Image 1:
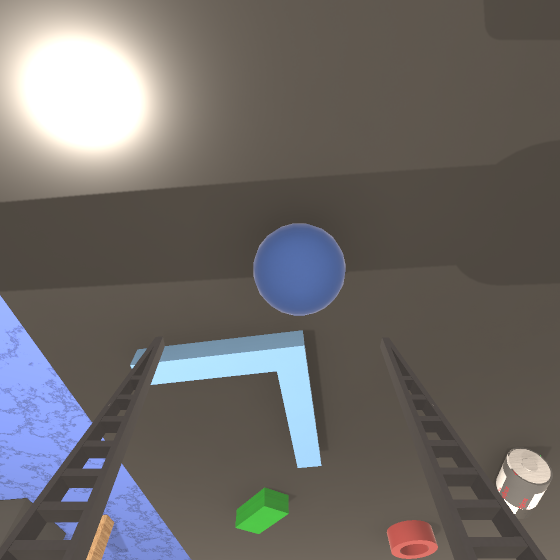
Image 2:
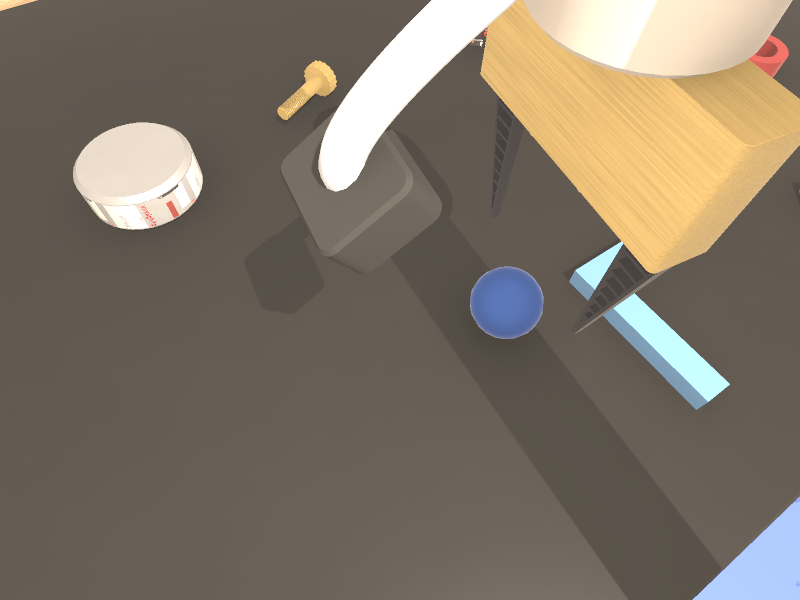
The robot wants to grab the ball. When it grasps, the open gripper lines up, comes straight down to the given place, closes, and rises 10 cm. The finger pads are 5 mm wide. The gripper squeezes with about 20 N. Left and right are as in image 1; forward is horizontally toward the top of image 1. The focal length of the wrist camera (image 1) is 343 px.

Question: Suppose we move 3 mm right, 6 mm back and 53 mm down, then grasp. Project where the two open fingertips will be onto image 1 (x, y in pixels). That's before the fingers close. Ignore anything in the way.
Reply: (200, 275) and (357, 277)

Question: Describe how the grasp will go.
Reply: It's held firmly, and lifts cleanly.

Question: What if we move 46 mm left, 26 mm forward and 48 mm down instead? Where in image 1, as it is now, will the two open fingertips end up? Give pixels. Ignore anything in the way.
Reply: (77, 222) and (258, 224)

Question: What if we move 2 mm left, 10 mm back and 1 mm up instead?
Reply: (162, 363) and (371, 364)

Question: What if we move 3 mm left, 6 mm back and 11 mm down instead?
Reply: (166, 332) and (364, 333)

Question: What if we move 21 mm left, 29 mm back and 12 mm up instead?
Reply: (113, 419) and (321, 419)

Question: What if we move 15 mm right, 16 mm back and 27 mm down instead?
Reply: (219, 324) and (392, 325)

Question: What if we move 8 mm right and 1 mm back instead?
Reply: (186, 343) and (401, 344)

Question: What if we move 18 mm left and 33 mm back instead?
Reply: (135, 400) and (325, 401)
